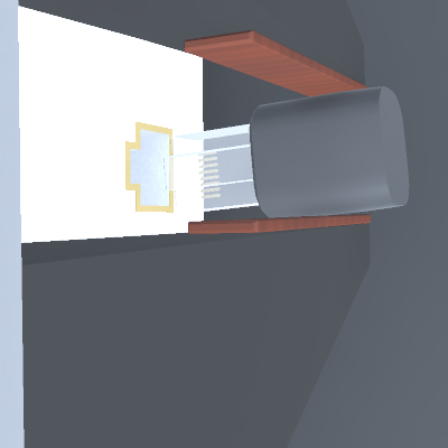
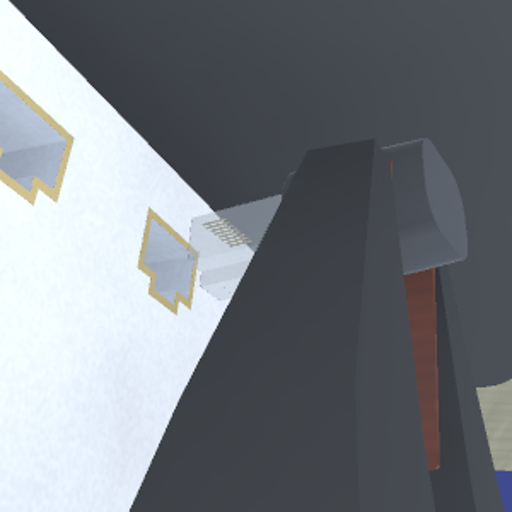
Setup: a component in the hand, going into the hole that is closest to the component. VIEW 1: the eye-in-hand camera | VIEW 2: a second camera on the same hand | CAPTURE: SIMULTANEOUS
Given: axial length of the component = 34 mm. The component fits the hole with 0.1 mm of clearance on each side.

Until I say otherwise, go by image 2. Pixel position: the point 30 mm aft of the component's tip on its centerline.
(414, 207)

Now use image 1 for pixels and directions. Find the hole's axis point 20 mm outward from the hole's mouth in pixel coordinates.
(264, 161)

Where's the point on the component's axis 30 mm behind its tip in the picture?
(366, 150)

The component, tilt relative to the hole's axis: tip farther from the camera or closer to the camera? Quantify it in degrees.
closer, 3°

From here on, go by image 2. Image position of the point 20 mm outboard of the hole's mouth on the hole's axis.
(304, 238)

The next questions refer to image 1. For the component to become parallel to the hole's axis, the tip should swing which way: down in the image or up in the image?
up

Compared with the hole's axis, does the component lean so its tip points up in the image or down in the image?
down

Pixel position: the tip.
(185, 175)

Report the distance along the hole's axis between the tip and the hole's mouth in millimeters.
6 mm

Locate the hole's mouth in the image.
(155, 168)

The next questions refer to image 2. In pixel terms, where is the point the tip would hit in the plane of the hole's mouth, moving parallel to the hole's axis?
(175, 263)

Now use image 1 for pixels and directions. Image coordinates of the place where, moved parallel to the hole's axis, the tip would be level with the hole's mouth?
(155, 177)

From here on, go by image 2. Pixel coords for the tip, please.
(211, 257)

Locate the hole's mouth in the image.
(170, 259)
